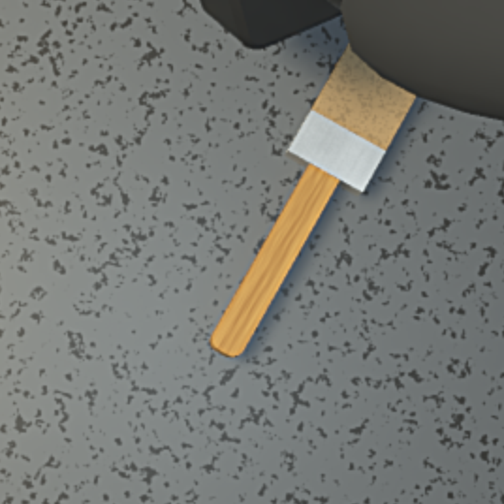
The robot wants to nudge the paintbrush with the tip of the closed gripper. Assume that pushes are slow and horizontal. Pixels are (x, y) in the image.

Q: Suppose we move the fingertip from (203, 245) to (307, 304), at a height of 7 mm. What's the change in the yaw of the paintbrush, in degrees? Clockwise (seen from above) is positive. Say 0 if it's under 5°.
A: -25

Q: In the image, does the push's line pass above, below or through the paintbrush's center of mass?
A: Below it

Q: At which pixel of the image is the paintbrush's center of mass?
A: (321, 176)

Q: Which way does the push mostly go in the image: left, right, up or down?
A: right
